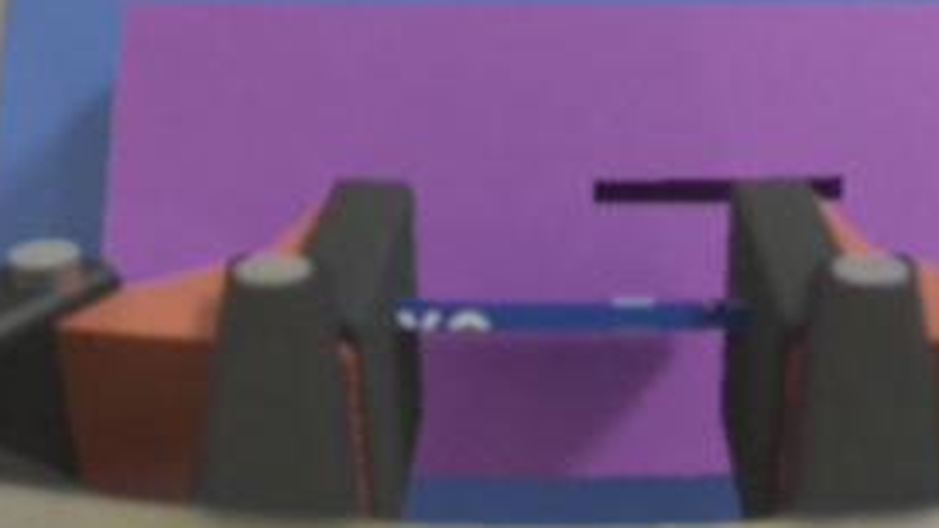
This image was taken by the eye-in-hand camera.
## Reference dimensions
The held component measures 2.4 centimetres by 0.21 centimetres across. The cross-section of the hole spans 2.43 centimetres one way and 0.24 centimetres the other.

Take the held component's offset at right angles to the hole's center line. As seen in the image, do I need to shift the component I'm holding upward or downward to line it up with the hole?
upward

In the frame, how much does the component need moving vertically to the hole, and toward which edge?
12 mm, toward the top edge

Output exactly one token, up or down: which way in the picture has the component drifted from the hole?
down

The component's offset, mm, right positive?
-14 mm
